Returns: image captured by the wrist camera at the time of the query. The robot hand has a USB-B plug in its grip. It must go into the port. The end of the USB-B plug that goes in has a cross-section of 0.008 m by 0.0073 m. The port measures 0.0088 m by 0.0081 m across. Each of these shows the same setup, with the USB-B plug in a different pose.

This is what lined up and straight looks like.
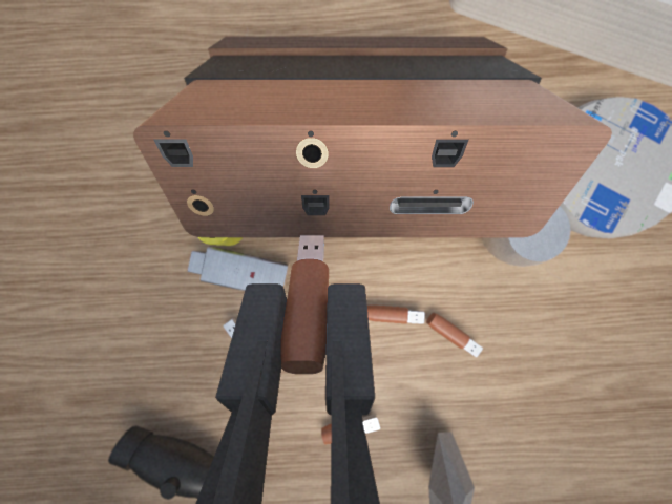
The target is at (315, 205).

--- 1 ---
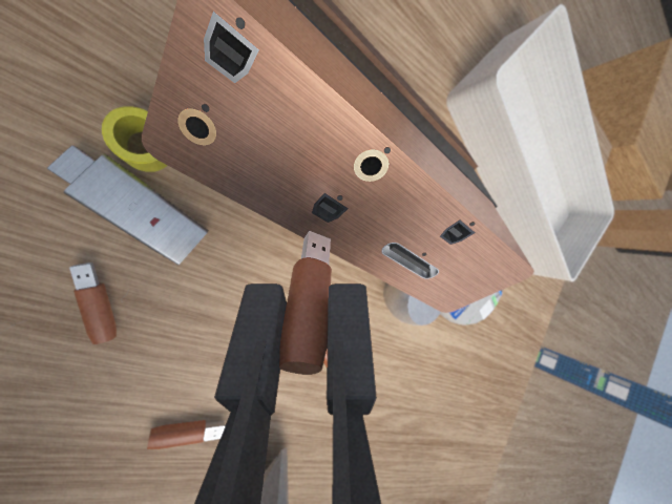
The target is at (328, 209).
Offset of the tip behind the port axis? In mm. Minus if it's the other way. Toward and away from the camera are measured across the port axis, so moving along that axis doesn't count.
5
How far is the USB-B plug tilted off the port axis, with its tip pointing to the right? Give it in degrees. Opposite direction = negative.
1.4
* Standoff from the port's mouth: 11 mm

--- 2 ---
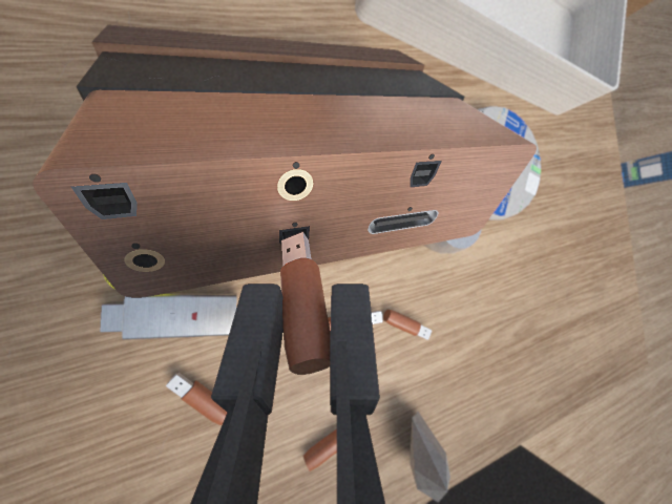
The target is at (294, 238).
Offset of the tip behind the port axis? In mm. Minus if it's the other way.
-2
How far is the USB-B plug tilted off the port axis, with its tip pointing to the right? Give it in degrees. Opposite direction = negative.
9.3
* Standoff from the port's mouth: 4 mm

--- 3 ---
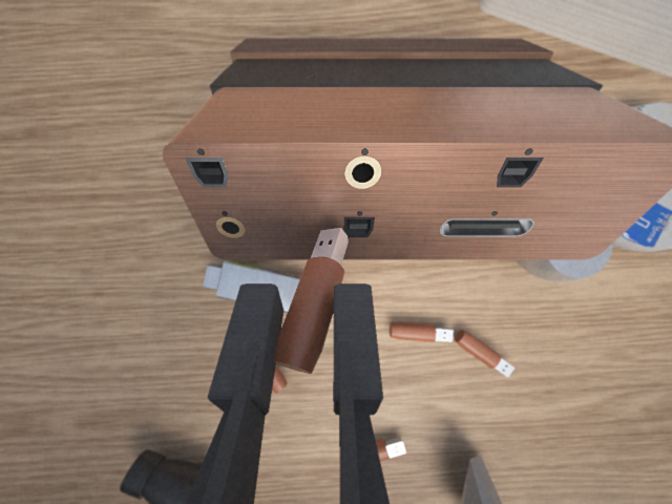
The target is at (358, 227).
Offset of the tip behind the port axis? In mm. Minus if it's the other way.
-4
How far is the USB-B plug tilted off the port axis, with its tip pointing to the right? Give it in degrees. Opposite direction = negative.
16.2
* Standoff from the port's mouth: 8 mm

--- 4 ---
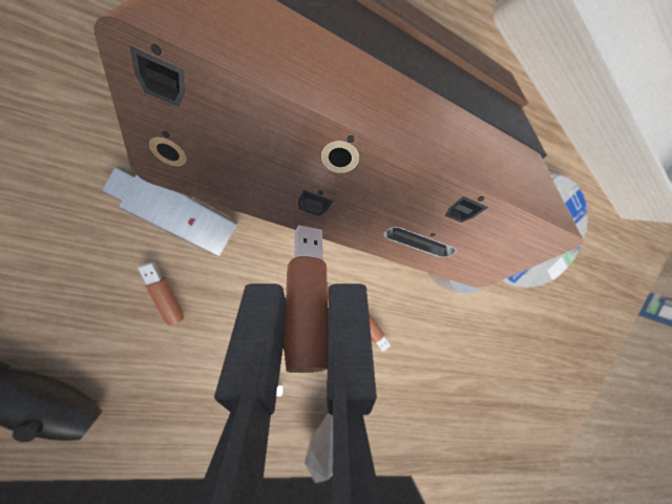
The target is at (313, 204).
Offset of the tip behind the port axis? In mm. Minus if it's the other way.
2
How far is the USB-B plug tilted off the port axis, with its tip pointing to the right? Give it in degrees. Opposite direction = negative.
-7.8
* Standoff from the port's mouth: 11 mm

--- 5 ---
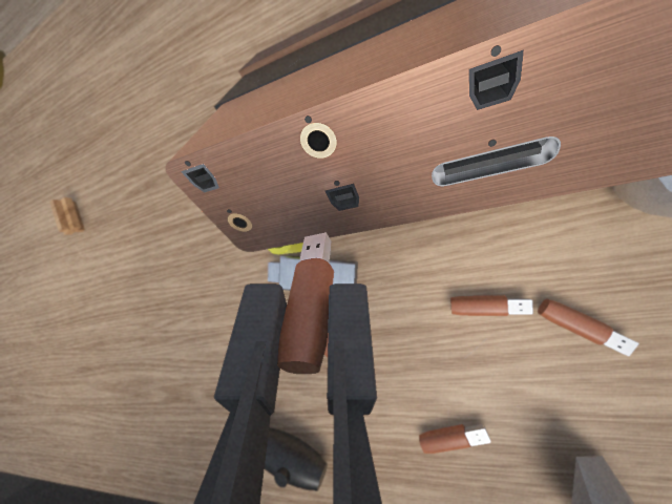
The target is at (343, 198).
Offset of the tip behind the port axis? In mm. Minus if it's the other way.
9
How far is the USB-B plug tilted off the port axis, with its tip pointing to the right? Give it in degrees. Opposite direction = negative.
-2.1
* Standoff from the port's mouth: 14 mm

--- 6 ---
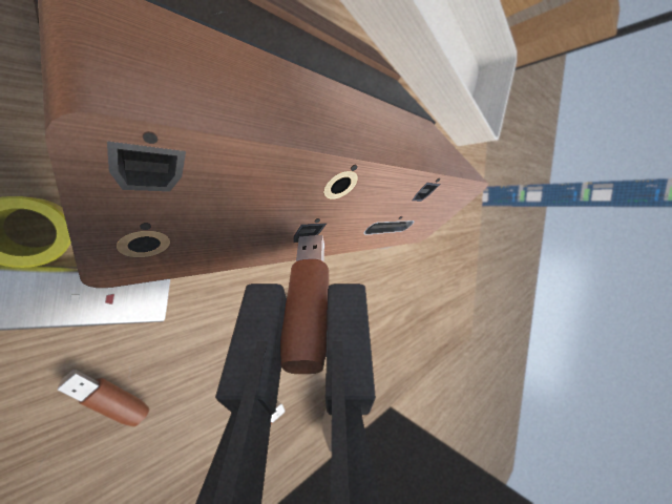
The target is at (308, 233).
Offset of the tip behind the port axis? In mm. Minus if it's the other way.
3
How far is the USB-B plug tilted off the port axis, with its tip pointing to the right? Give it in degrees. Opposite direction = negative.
22.2
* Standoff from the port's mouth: 3 mm

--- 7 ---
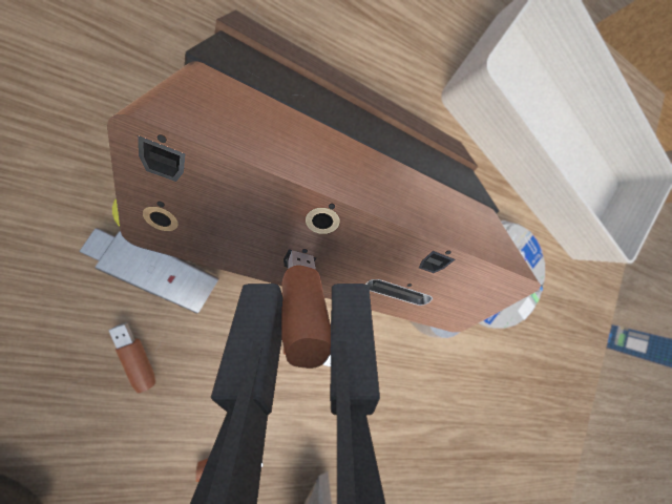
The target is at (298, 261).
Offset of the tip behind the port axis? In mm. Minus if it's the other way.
-2
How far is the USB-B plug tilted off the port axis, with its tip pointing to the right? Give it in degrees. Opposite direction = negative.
-6.3
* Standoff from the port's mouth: 1 mm
